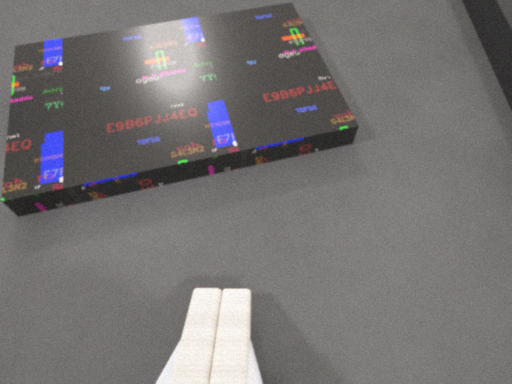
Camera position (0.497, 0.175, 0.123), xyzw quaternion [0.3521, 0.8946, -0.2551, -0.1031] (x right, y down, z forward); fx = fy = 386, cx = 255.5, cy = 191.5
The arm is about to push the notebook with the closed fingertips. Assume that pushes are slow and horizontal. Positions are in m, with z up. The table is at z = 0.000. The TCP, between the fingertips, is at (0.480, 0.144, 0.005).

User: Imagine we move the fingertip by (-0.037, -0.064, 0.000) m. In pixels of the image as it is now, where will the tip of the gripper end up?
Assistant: (190, 123)

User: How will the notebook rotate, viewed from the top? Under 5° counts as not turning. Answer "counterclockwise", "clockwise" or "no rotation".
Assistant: no rotation
